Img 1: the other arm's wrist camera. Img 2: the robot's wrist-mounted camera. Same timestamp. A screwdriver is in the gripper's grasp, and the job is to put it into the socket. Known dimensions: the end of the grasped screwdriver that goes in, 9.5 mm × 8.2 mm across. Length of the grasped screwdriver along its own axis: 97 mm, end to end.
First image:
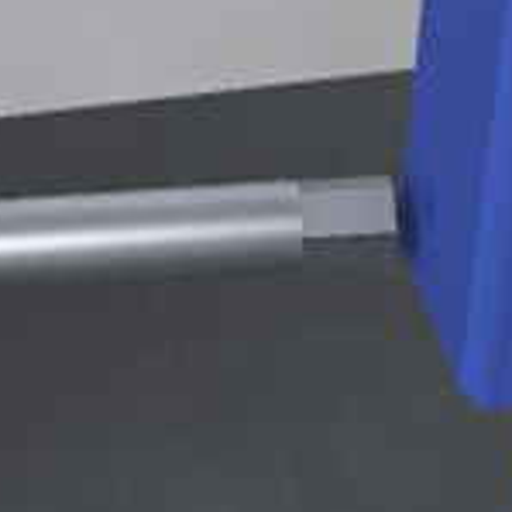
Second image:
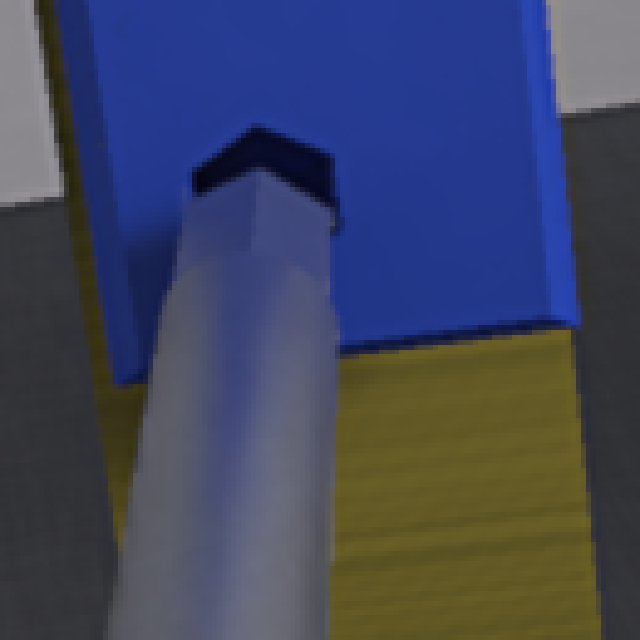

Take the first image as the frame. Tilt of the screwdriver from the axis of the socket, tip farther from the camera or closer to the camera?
Closer

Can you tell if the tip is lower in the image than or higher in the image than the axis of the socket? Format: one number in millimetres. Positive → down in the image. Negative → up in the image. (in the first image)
0

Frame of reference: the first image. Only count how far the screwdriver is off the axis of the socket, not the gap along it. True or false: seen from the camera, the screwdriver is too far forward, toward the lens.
False

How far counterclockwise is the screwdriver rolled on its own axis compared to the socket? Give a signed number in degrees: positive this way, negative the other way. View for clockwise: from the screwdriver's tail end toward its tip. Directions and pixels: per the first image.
-8

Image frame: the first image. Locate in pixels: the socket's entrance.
(426, 213)

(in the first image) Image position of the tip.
(397, 219)

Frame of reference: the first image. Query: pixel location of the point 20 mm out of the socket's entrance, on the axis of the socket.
(233, 230)

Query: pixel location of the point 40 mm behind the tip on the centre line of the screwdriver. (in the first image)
(6, 245)

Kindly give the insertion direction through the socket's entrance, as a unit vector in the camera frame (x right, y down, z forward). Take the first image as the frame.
[0.99, -0.09, 0.15]

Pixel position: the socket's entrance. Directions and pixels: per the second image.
(266, 201)

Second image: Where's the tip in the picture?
(258, 238)

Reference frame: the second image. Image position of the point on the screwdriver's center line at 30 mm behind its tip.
(225, 564)

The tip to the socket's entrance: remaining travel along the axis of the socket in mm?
3 mm

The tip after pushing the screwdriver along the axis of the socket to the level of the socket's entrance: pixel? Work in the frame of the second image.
(254, 219)

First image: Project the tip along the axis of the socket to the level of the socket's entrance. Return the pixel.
(423, 217)
